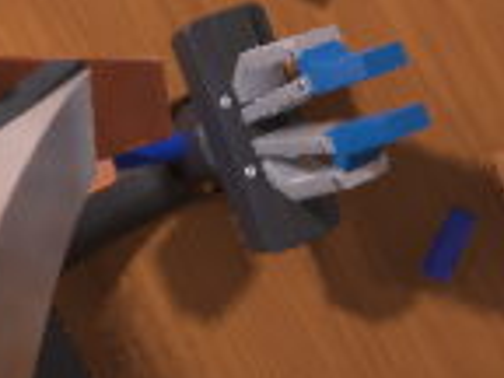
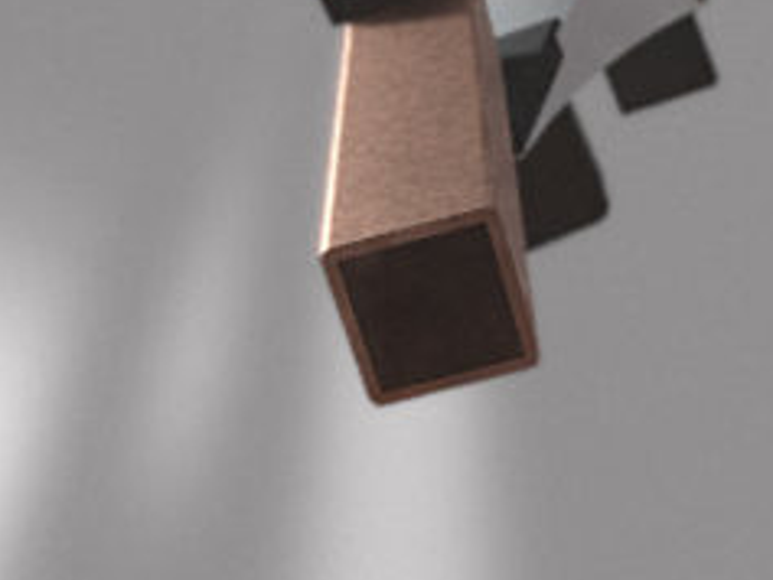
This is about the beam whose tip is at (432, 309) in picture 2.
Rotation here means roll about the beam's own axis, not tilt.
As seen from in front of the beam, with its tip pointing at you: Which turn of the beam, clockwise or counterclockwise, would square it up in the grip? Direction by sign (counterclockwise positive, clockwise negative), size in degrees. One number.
9
